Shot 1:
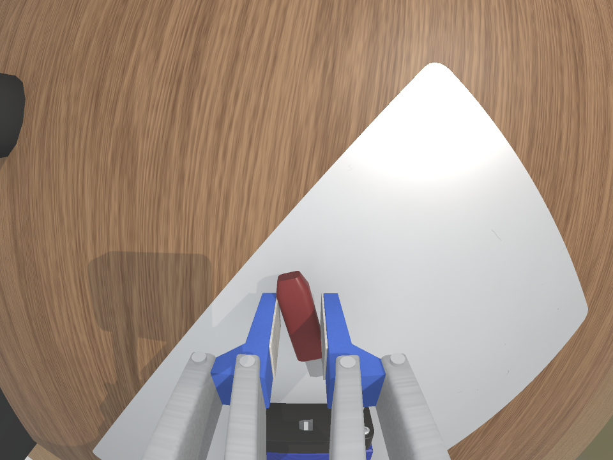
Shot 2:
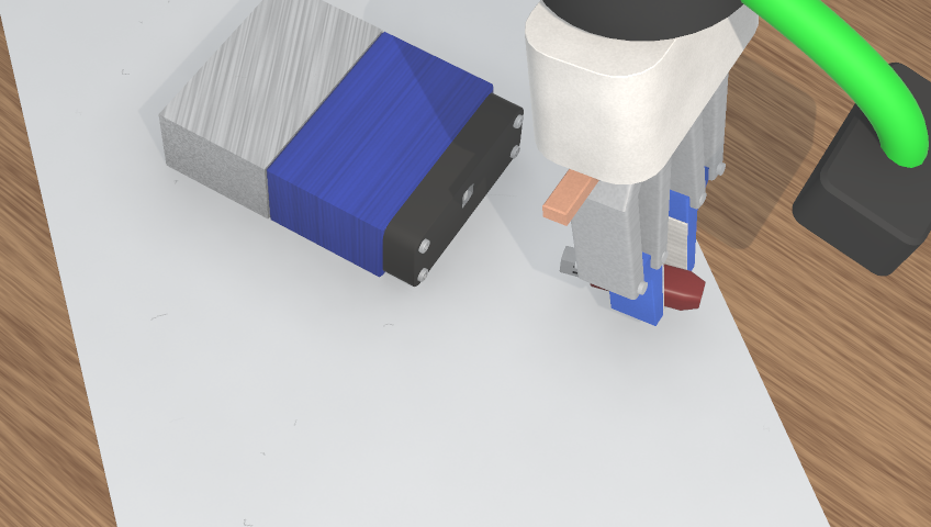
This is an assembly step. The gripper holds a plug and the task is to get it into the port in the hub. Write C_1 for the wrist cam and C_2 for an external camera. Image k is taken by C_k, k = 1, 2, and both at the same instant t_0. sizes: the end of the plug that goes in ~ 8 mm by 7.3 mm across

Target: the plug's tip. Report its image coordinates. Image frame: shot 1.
(317, 371)
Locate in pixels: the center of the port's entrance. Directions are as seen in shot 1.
(306, 425)
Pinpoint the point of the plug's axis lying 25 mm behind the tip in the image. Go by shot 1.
(304, 330)
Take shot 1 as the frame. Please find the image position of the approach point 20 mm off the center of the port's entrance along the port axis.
(305, 403)
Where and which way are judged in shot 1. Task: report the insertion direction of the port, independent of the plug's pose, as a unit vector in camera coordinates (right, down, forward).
[0.00, 0.97, 0.23]
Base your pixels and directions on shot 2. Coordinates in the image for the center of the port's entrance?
(467, 195)
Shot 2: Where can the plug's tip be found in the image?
(562, 257)
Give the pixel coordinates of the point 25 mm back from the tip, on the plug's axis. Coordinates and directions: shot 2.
(629, 275)
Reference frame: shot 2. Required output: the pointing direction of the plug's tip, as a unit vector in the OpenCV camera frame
[-0.95, -0.26, 0.15]
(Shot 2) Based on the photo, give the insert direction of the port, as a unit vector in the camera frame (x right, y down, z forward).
[-0.86, -0.44, 0.26]
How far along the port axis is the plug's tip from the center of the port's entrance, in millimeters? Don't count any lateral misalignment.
43 mm
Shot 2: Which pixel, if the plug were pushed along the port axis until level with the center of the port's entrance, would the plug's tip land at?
(460, 205)
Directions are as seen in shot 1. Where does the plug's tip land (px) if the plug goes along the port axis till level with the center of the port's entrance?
(315, 424)
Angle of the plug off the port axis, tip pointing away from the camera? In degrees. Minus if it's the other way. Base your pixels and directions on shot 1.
1.2
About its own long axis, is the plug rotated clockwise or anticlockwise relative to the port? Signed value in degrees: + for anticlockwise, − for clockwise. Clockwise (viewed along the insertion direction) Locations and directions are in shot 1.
0.0
